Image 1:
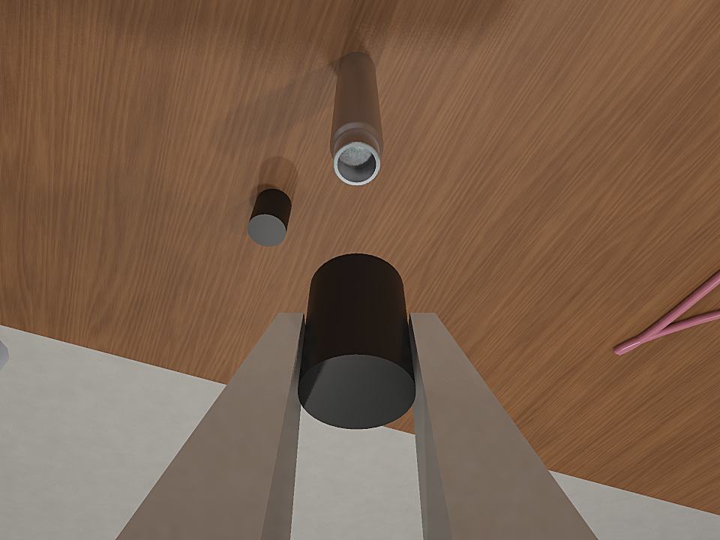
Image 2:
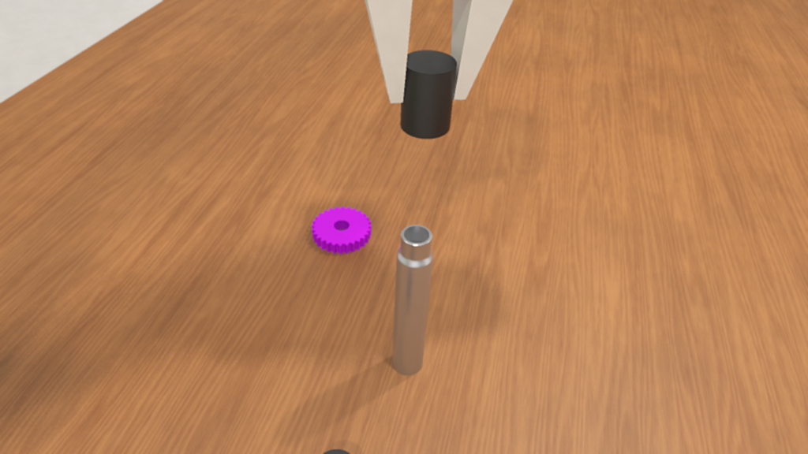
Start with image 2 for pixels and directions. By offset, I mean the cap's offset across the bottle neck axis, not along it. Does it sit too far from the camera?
No.
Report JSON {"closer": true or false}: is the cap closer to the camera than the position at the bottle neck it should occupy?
{"closer": true}
